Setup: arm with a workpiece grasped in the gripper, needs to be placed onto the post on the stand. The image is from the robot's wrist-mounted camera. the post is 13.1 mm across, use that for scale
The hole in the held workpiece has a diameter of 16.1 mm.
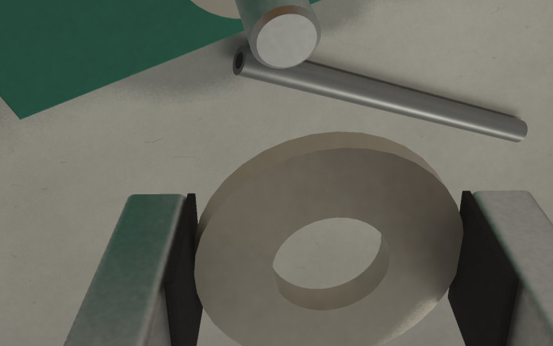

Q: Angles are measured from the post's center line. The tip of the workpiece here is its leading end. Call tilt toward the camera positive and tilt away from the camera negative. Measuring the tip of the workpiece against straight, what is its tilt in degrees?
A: -14°

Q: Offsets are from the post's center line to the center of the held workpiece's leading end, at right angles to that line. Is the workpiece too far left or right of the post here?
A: left

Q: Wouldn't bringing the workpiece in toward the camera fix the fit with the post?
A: Yes

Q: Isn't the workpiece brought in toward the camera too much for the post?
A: No
